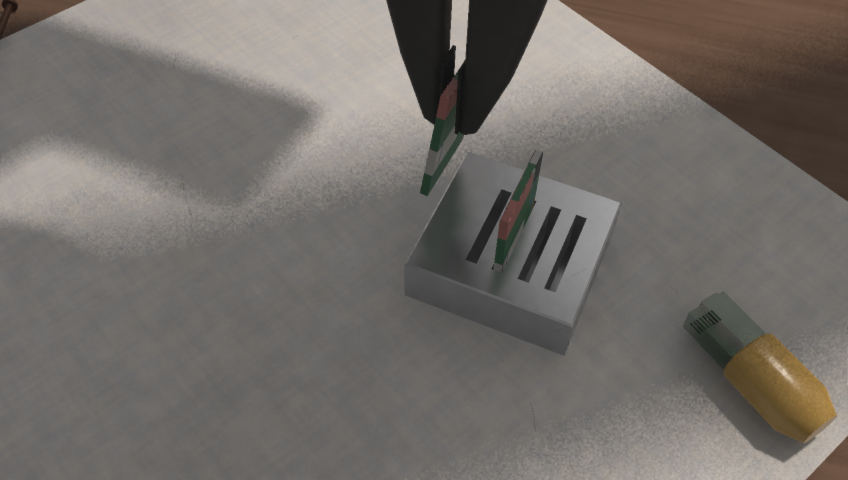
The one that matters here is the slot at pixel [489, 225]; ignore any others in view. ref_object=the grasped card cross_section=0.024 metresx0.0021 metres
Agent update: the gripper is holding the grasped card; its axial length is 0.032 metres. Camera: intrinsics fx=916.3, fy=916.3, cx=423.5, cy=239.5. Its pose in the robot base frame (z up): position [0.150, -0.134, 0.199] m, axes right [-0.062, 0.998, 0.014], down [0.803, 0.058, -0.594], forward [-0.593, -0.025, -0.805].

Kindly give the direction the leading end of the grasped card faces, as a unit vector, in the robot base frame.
[0.08, -0.13, -0.99]
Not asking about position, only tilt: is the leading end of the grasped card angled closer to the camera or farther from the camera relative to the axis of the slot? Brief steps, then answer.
If it were straight, the grasped card would be seen about 41° from end-on
It's seen about 46° from end-on
Its rear end leans 46 - 41 = 5° farther from the camera, so its leading end points closer to the camera
So: Closer
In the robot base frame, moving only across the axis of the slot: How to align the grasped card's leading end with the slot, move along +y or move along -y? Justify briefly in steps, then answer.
Move right ≈ 13.2 mm, along [0.03, 1.00, 0.00]
Move farther from the camera ≈ -12.0 mm, along [-1.00, 0.03, 0.00]
y: 13.2 × 1.0 + -12.0 × 0.03 = 12.8 mm
So: +y
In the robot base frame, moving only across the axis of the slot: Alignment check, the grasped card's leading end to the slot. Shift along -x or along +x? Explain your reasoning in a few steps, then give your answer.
Move right ≈ 13.2 mm, along [0.03, 1.00, 0.00]
Move farther from the camera ≈ -12.0 mm, along [-1.00, 0.03, 0.00]
x: 13.2 × 0.03 + -12.0 × -1.0 = 12.4 mm
So: +x
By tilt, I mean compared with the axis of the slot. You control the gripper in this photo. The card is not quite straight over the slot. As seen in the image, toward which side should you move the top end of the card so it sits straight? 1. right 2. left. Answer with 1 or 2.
2
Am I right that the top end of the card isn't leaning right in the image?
No
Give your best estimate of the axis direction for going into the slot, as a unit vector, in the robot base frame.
[0.00, 0.00, -1.00]
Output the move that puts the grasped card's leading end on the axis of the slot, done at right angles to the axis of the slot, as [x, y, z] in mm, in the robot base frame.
[12.3, 12.9, 0.0]
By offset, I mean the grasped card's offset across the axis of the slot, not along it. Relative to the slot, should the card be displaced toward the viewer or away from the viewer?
Toward the viewer
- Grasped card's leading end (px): (441,165)
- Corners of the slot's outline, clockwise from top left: (501,189), (511,192), (476,263), (465,259)
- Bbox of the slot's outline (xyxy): [465, 189, 511, 263]
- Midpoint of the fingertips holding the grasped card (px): (453,121)
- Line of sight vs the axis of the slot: 38°
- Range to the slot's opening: 23.3 cm
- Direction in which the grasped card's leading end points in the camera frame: [-0.15, 0.64, 0.75]
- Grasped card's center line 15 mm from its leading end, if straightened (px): (443,125)
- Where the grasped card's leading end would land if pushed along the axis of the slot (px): (441,185)
